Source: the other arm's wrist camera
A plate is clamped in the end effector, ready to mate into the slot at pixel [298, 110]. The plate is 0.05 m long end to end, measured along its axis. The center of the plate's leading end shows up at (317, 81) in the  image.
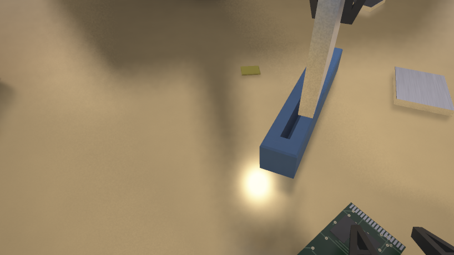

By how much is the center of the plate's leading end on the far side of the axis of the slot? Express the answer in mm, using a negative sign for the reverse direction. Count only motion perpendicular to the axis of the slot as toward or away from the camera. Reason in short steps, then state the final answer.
Lower end at (317, 81), slot at (298, 110)
Gap along the axis ≈ 43.9 mm
Pushed straight in, it lands at (305, 142)
Its miss has a component of 31.0 px toward the camera
Scale that way ≈ 0.98 px/mm
Offset = 31.0 / 0.98 = 31.6 mm
=> -31.6
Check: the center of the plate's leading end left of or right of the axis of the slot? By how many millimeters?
8.1 mm right
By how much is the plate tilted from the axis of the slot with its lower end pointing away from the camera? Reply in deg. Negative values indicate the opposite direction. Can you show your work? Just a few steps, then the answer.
If it were straight, the plate would be seen about 59° from end-on
It's seen about 61° from end-on
Its upper end leans 61 - 59 = 2° away from the camera, so its lower end points toward the camera
=> -2
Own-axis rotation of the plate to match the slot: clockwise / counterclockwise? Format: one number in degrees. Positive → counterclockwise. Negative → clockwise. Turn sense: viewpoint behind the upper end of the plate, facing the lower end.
-4
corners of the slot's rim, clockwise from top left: (305, 87), (313, 89), (289, 139), (280, 136)
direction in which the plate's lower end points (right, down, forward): [-0.09, 0.67, 0.74]
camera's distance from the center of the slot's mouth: 17.8 cm
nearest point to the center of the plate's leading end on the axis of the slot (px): (307, 50)
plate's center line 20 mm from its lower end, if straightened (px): (325, 39)
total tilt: 2 degrees
